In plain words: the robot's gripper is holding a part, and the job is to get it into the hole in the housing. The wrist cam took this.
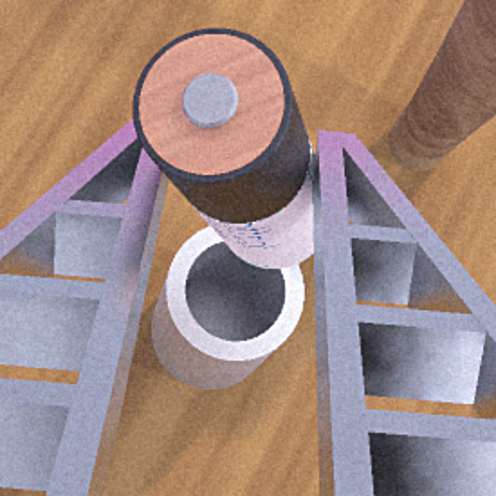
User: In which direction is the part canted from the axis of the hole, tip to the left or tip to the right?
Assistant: Right

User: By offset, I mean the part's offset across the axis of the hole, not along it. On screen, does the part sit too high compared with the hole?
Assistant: Yes

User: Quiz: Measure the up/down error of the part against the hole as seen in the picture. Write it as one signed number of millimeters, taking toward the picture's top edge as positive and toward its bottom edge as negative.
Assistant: +4 mm

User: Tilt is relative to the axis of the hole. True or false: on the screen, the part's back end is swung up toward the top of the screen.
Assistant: False

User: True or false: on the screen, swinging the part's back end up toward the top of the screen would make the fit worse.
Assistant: False

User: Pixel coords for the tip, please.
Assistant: (274, 212)

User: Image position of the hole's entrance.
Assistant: (235, 289)

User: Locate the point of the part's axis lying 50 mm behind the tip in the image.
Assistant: (211, 102)

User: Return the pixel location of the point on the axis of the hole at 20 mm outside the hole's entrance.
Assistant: (254, 261)

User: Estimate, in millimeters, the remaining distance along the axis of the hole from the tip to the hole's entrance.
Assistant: Hard to tell from nearly end-on: about 25 to 44 mm. A side view would help.

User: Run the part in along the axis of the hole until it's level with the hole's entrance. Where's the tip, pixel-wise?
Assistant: (241, 266)

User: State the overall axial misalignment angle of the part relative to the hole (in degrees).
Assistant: 15.8 degrees
